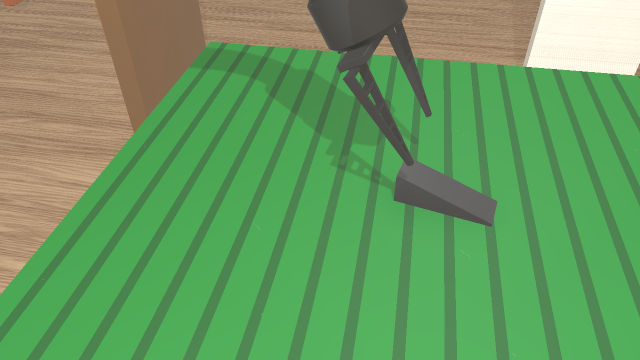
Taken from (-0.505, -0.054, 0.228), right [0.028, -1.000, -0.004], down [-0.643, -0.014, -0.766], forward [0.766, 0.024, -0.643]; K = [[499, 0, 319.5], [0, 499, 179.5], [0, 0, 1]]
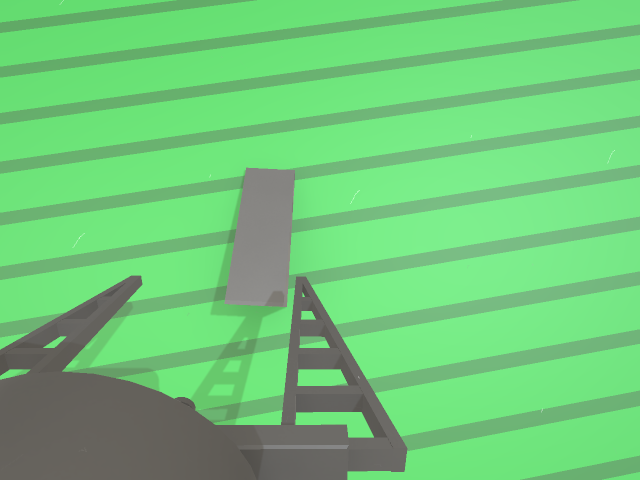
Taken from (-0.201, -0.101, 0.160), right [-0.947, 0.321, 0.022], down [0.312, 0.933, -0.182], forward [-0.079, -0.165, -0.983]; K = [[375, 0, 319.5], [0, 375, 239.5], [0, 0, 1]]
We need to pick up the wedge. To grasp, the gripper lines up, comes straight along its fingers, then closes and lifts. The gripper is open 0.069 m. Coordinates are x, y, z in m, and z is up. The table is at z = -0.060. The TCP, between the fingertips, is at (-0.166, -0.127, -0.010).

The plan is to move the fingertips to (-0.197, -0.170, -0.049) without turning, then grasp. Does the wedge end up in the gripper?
No

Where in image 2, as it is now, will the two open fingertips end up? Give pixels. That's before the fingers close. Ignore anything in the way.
(206, 196) and (326, 197)

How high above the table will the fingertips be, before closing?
0.011 m

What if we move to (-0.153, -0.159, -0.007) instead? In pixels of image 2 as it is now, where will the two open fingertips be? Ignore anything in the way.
(93, 221) and (247, 222)

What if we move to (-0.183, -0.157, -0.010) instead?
(162, 206) and (311, 207)
